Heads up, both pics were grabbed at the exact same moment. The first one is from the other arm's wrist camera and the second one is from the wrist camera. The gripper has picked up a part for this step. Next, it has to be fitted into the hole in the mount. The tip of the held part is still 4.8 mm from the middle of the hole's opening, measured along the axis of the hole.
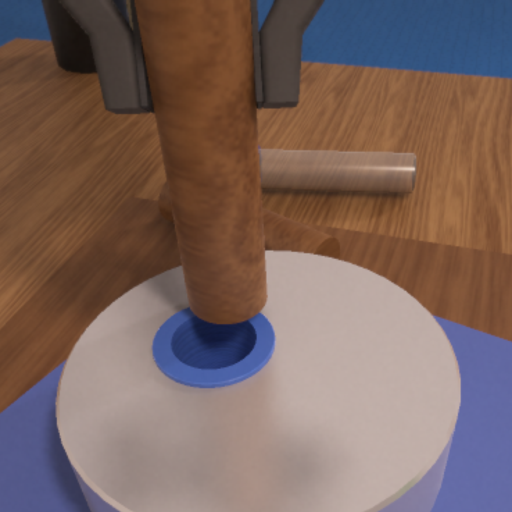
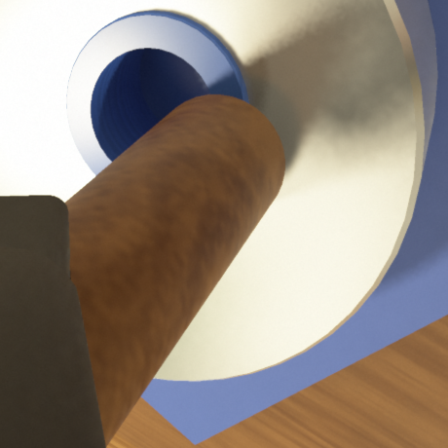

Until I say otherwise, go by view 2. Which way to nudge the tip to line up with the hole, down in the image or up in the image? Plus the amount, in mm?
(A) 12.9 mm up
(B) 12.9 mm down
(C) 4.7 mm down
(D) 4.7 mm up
D

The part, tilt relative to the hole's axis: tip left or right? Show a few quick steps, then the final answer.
Tip at (216, 164)
50 mm back along its center line: (107, 284)
If it were straight, that would be at (121, 288)
The difference has a component of 14.2 px left
At about 5.87 px/mm, that's 14.2 / 5.87 = 2.4 mm
Its tail end leans asin(2.4 / 50) = 3° that way, so its tip points right
Answer: right

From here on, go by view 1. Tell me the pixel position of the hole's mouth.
(214, 339)

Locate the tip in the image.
(228, 297)

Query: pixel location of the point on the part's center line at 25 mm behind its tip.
(221, 241)

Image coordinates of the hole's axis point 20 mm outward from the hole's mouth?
(207, 294)

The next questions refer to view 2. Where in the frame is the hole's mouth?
(150, 119)

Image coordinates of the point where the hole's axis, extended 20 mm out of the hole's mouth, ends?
(113, 154)

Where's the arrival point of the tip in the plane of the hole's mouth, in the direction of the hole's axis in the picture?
(222, 155)

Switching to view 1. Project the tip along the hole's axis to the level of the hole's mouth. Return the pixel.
(229, 307)

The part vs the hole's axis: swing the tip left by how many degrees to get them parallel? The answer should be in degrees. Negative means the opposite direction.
0
